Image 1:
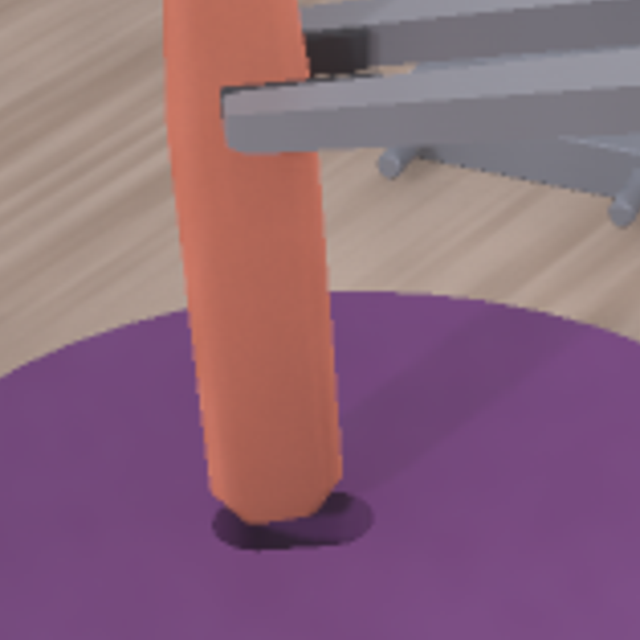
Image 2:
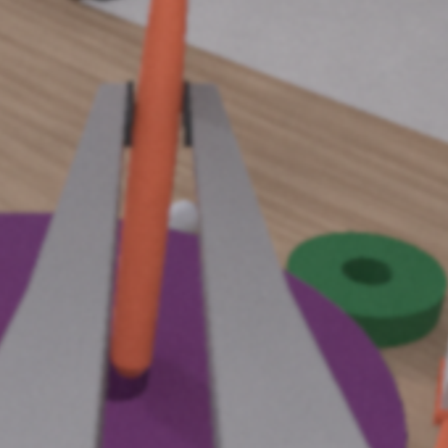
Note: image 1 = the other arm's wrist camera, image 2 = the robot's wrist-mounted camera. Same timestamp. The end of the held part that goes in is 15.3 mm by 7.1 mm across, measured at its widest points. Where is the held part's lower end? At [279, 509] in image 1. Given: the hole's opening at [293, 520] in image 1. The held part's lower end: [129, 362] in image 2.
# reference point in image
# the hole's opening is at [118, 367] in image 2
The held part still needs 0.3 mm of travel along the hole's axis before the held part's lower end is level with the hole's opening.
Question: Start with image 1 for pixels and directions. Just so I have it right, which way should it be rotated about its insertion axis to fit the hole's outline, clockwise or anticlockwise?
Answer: Clockwise

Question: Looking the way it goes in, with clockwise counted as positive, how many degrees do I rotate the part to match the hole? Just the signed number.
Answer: +4

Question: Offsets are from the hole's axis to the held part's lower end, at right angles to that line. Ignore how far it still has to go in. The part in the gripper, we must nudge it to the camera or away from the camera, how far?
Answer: To the camera, 1.7 mm.

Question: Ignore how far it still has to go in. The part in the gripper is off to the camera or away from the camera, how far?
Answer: Away from the camera, 1.7 mm.

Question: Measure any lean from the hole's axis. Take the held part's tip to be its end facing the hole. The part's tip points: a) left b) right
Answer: b

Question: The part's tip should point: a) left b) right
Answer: a

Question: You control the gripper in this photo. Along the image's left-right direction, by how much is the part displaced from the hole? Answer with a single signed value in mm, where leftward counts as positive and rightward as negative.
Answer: +1.5 mm

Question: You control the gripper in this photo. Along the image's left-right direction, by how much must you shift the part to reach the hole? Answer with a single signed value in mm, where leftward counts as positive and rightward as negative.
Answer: -1.5 mm

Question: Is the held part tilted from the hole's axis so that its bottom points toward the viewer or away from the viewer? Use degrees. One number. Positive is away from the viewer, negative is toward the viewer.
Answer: -2
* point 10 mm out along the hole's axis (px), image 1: [290, 445]
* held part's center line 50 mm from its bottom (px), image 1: [236, 76]
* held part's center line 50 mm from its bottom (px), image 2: [159, 93]
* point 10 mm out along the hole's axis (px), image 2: [121, 321]
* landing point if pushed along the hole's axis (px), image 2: [129, 363]
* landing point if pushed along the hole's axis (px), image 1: [279, 512]

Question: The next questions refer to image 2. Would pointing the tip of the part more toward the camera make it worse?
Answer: Yes

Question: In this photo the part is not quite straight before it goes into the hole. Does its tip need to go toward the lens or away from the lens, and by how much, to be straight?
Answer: Away from the lens, 3°
